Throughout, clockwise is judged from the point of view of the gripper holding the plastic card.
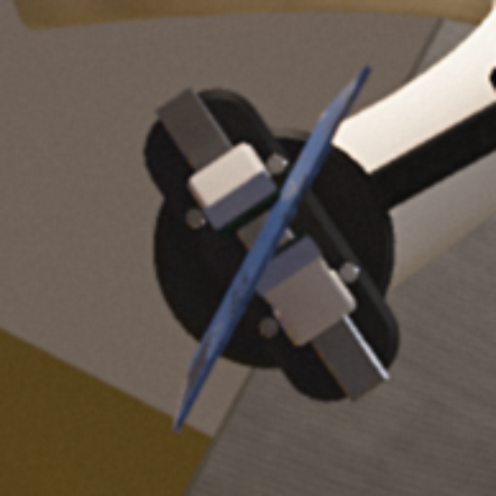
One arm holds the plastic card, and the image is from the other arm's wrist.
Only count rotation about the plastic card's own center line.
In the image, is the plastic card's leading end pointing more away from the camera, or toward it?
Toward
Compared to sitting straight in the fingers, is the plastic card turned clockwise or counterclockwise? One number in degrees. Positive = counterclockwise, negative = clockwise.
-28
